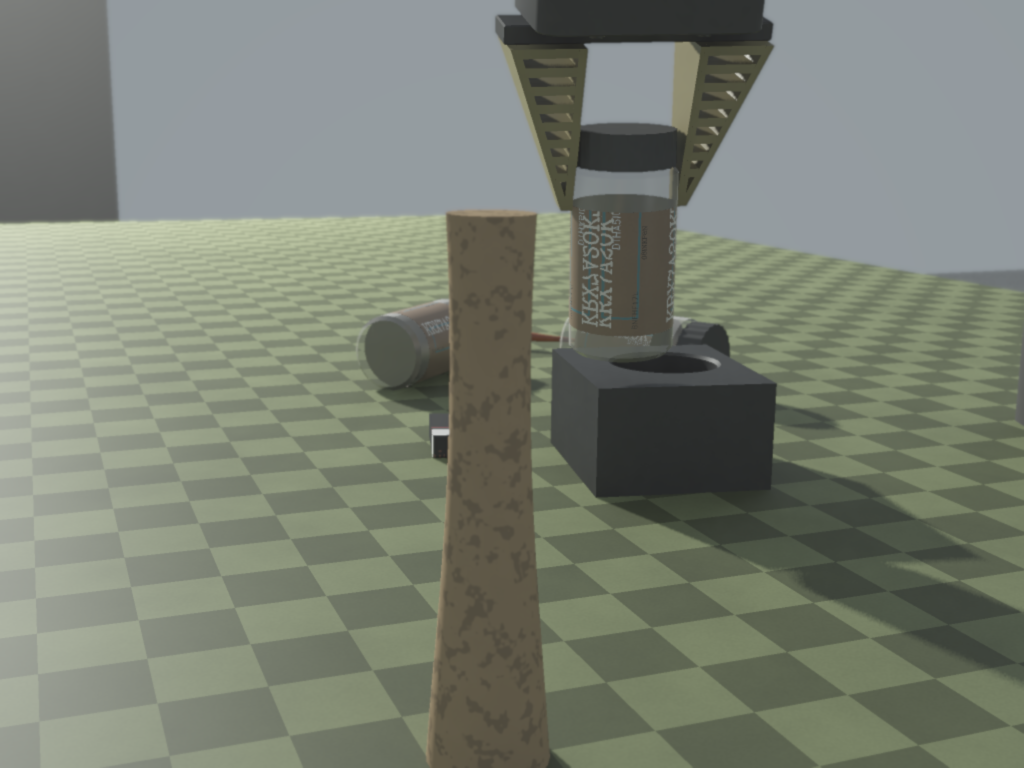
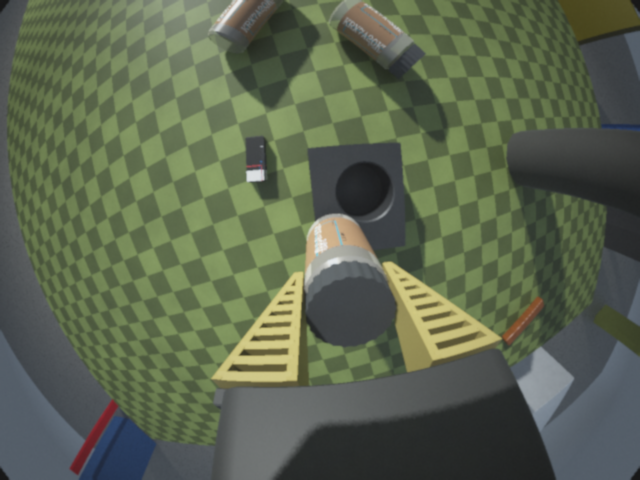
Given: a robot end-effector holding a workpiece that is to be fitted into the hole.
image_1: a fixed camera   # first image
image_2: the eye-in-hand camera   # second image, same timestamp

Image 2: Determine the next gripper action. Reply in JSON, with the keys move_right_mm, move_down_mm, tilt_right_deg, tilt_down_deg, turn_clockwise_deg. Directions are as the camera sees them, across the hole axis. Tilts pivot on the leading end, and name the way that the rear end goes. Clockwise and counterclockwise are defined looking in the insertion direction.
{"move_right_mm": 22.1, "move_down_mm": -30.3, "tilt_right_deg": 1, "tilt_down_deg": -6, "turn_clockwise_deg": 0}
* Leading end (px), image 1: [620, 348]
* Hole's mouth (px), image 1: [664, 362]
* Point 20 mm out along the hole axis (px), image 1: [666, 309]
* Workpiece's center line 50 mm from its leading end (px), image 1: [623, 207]
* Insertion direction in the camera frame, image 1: [-0.01, 0.98, 0.21]
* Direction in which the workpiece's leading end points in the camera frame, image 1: [0.01, 0.95, 0.32]
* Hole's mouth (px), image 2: [366, 192]
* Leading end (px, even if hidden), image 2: [335, 239]
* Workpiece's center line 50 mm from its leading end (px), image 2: [344, 279]
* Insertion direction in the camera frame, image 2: [-0.05, -0.27, 0.96]
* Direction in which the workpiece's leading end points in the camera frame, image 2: [-0.03, -0.37, 0.93]
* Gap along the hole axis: 10.9 mm
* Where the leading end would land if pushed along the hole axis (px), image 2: [333, 235]
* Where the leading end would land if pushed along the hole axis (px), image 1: [619, 379]

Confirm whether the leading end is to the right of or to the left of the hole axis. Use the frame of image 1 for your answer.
Left

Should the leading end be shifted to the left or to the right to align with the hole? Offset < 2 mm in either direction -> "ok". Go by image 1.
Right
